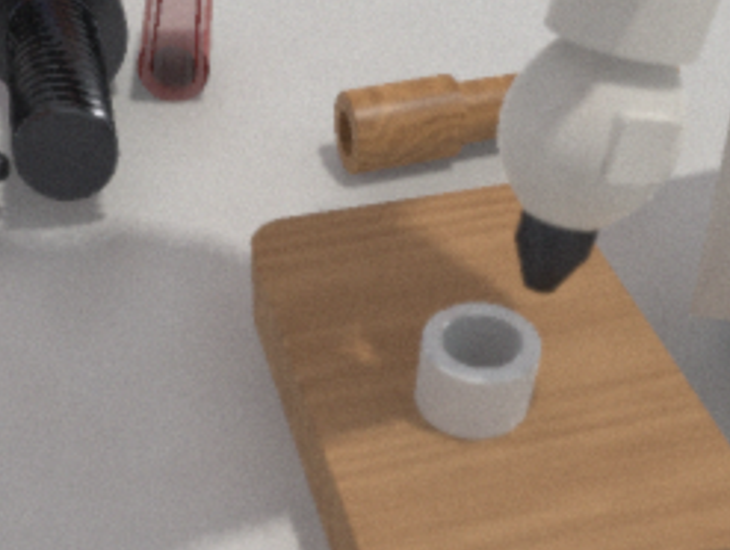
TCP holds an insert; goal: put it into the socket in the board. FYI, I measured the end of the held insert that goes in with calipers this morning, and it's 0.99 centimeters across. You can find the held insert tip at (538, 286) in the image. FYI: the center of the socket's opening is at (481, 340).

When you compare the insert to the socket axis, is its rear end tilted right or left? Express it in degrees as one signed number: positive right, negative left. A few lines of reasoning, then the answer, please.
Bottom at (538, 286)
30 mm back along its center line: (619, 41)
If it were straight, that would be at (587, 63)
The difference has a component of 29.5 px right
At about 9.27 px/mm, that's 29.5 / 9.27 = 3.2 mm
Its rear end leans asin(3.2 / 30) = 6° that way, so its bottom points left
Final answer: 6
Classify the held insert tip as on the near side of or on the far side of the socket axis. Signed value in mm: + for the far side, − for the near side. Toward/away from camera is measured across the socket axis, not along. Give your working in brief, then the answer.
Bottom at (538, 286), socket at (481, 340)
Gap along the axis ≈ 11.0 mm
Pushed straight in, it lands at (524, 350)
Its miss has a component of 3.9 px to the near side
Scale that way ≈ 4.85 px/mm
Offset = 3.9 / 4.85 = 0.8 mm
Final answer: -0.8
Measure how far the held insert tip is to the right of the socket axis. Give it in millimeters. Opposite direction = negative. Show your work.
Bottom at (538, 286), socket at (481, 340)
Gap along the axis ≈ 11.0 mm
Pushed straight in, it lands at (524, 350)
Its miss has a component of 43.7 px right
Scale that way ≈ 7.32 px/mm
Offset = 43.7 / 7.32 = 6.0 mm
Final answer: 6.0
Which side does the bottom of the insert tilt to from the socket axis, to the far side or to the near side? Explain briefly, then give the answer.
If it were straight, the insert would be seen about 52° from end-on
It's seen about 68° from end-on
Its rear end leans 68 - 52 = 16° to the far side, so its bottom points to the near side
Final answer: near side
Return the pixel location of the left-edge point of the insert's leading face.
(522, 282)
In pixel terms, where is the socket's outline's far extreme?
(487, 314)
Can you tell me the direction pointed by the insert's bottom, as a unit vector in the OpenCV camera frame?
[-0.16, 0.76, 0.63]
